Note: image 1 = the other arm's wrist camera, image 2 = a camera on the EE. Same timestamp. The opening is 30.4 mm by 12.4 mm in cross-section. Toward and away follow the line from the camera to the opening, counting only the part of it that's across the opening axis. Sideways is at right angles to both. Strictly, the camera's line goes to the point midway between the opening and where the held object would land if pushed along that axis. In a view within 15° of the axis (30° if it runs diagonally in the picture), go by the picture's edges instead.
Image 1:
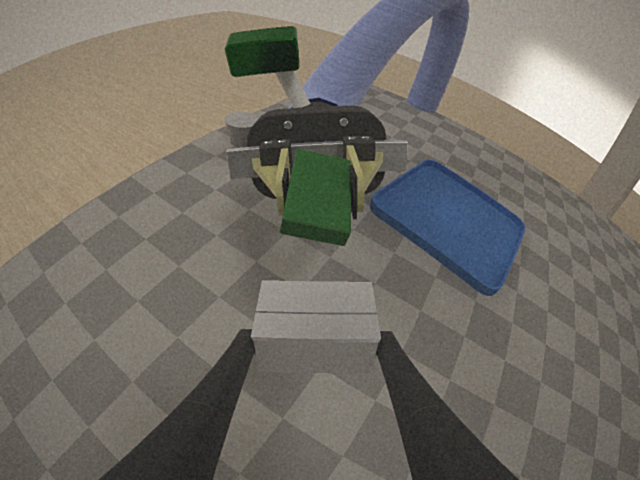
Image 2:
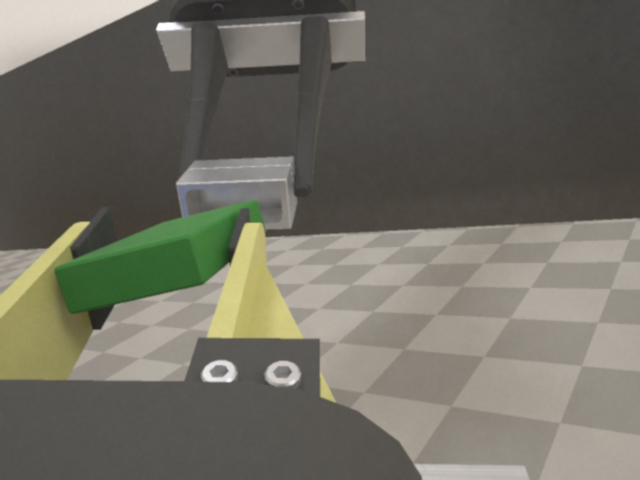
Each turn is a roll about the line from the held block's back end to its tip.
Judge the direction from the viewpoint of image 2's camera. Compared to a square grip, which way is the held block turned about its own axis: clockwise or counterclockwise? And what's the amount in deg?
counterclockwise, 15°
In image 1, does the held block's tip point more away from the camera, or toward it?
toward
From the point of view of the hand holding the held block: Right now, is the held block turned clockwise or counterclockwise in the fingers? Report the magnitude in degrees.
counterclockwise, 15°
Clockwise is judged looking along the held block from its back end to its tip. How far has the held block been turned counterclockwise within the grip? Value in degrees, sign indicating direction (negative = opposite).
+15
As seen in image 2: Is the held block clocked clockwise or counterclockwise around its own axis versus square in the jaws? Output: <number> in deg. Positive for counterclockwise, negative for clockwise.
+15
